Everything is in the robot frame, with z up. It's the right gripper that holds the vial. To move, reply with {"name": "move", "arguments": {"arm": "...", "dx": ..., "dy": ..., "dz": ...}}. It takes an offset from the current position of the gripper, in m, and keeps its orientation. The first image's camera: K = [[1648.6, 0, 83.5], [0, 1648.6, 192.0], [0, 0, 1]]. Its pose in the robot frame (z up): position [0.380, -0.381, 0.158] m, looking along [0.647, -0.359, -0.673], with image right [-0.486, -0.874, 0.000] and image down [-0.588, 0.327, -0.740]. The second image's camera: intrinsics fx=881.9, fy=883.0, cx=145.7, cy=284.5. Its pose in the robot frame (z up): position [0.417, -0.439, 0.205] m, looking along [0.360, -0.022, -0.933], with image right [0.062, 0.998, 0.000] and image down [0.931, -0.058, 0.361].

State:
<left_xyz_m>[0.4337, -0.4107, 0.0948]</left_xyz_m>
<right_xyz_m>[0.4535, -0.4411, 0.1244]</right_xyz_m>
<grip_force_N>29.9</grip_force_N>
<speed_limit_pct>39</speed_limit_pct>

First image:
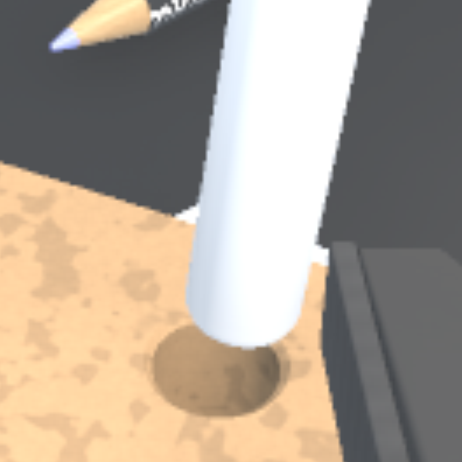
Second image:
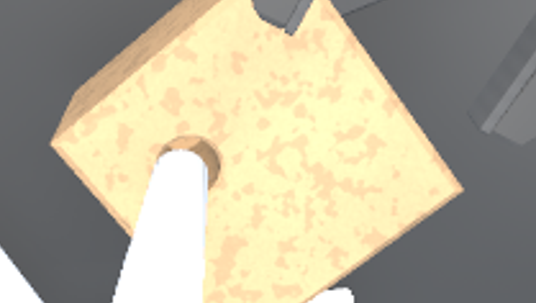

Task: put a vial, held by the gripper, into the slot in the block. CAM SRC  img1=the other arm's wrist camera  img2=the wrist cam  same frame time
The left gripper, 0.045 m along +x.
{"name": "move", "arguments": {"arm": "left", "dx": 0.0450, "dy": 0.0000, "dz": 0.0000}}
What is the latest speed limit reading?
39%
